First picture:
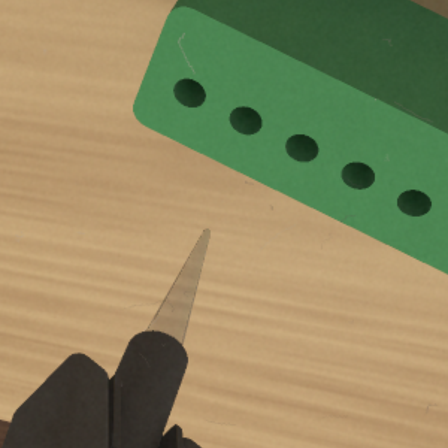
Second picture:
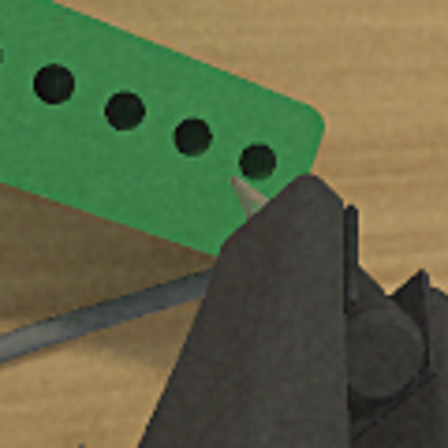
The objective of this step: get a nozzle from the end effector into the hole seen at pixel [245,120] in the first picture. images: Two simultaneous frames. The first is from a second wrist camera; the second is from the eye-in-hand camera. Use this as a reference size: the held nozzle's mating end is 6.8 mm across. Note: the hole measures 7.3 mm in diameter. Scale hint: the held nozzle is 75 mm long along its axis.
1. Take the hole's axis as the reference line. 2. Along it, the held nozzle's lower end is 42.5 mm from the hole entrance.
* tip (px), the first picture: (207, 231)
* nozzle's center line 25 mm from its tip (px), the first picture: (175, 309)
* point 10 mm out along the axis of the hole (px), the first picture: (233, 147)
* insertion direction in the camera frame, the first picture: [0.33, -0.67, 0.67]
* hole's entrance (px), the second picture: (192, 137)
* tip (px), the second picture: (234, 179)
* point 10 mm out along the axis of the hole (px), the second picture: (206, 138)
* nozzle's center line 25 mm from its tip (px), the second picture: (269, 223)
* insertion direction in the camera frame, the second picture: [-0.39, 0.01, 0.92]
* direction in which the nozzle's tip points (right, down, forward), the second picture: [-0.30, -0.17, 0.94]
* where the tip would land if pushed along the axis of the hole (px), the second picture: (170, 166)
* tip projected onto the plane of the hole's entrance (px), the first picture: (265, 102)

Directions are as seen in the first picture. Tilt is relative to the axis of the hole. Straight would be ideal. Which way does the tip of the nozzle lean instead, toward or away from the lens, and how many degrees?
Away from the lens, 11°

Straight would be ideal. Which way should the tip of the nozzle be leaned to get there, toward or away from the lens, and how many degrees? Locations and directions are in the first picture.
Toward the lens, 11°

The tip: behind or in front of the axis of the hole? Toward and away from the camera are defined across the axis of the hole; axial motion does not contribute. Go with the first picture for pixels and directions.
in front

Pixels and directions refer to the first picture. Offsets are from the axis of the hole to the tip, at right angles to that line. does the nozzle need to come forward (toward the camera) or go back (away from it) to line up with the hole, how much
back, 6 mm

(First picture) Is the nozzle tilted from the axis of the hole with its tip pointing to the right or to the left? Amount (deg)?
left, 1°

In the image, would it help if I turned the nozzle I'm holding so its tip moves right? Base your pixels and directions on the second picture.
No
